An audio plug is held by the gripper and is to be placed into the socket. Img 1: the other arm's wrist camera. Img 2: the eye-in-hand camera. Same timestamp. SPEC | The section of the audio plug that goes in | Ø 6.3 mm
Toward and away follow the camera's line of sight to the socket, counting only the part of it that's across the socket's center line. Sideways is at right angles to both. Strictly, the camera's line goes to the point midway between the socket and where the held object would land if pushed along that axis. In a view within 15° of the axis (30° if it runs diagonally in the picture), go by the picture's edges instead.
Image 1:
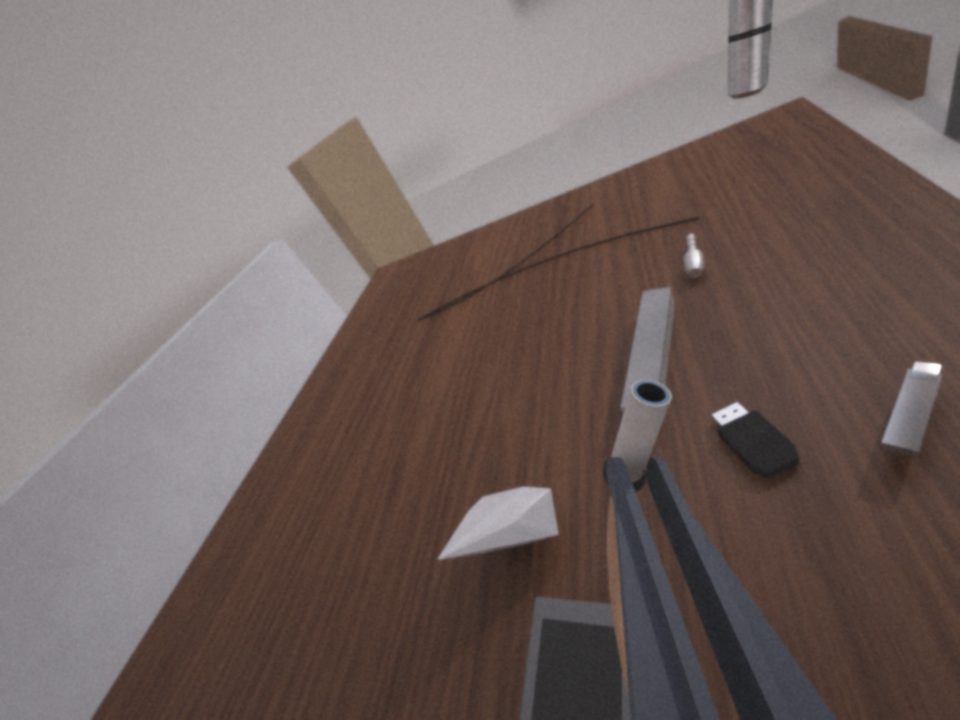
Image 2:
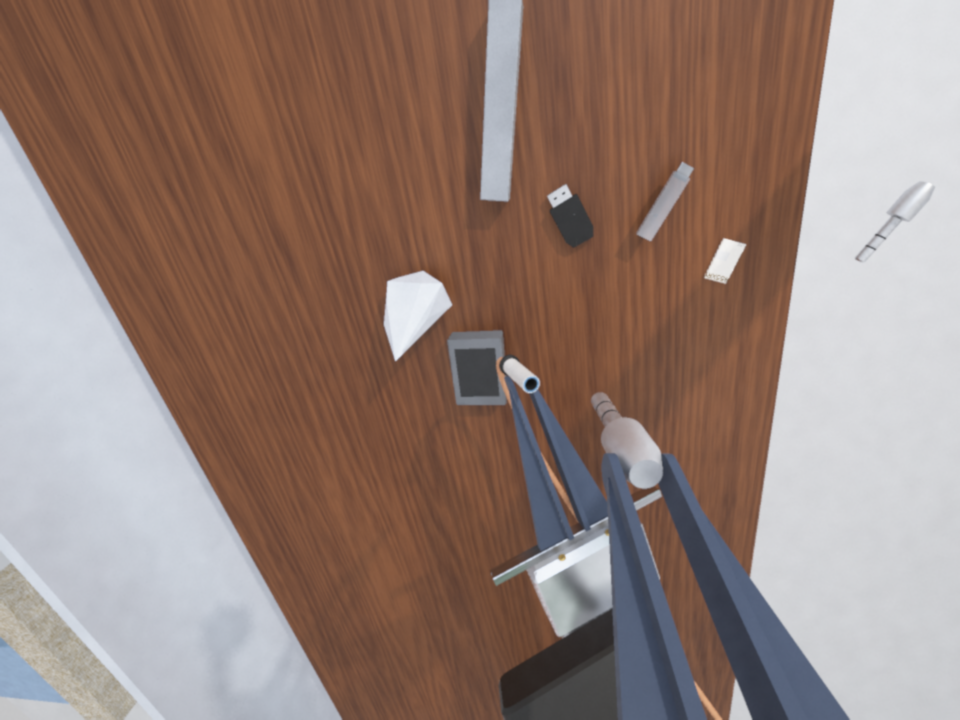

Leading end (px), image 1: (747, 94)
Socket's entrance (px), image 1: (651, 392)
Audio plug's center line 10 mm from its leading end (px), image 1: (749, 29)
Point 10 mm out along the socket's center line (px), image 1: (661, 361)
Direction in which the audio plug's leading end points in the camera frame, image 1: [0.29, 0.80, 0.53]
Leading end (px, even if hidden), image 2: (599, 399)
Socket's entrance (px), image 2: (531, 384)
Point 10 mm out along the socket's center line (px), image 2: (538, 391)
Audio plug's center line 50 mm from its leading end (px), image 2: (645, 473)
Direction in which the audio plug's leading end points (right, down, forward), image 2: [0.02, -0.30, 0.95]
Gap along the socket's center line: 0.0616 m
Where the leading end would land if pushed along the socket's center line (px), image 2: (535, 354)
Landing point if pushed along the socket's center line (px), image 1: (660, 355)
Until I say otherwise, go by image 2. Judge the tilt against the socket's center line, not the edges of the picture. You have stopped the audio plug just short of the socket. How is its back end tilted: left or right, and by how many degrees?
Left, 17.1°
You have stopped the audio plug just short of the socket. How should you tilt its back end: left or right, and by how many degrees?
Right, 17.1°
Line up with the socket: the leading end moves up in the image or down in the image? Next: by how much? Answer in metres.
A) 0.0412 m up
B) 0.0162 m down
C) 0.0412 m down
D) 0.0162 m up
B
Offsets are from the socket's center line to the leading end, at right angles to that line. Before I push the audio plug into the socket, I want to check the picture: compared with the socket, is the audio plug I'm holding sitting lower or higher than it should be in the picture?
higher
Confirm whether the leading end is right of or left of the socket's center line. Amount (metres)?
Right, 0.0015 m
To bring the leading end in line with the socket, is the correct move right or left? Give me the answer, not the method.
Left
